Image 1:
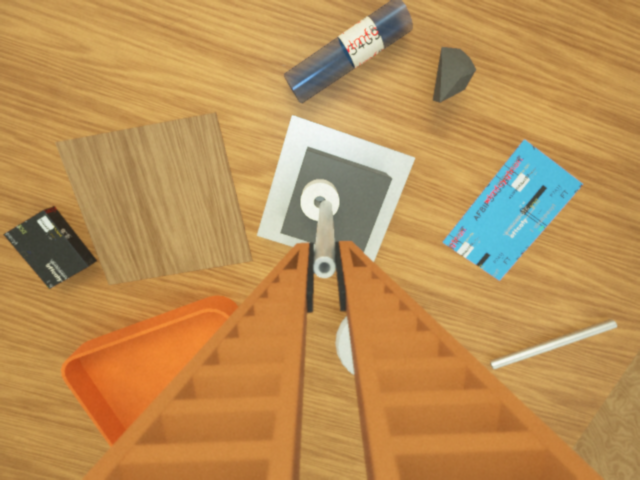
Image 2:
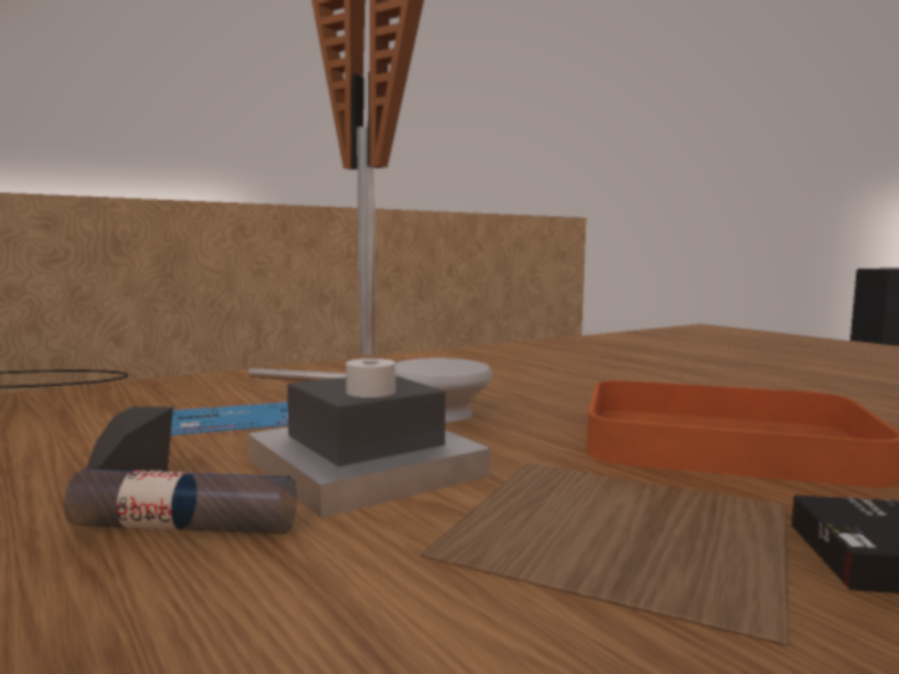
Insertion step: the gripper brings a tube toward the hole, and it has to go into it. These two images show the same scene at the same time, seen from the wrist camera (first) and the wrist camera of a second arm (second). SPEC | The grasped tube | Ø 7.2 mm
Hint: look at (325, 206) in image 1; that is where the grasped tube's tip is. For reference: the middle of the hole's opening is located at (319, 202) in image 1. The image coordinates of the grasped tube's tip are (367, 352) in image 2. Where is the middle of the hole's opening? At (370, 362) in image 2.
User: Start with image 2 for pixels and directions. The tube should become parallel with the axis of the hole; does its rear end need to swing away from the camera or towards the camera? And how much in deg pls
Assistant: Away, 2 deg
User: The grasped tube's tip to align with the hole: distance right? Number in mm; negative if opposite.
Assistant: 1.3
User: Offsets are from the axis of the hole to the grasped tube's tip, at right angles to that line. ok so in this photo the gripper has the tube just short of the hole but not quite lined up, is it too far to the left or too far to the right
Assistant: too far to the left
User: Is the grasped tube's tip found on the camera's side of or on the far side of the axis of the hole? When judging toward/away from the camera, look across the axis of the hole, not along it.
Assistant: Far side
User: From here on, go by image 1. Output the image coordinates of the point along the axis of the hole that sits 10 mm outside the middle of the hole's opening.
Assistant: (319, 206)
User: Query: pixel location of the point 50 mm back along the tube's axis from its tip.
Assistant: (325, 230)
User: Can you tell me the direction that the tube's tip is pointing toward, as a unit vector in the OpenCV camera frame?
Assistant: [0.02, -0.28, 0.96]
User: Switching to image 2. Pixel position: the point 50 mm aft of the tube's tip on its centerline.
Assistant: (366, 238)
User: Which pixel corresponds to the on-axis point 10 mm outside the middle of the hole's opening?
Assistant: (370, 340)
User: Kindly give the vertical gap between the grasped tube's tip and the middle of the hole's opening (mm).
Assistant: 3.8 mm
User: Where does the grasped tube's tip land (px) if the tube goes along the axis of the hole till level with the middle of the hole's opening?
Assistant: (367, 361)
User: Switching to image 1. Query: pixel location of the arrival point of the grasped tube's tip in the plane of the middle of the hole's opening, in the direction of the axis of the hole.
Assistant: (325, 205)
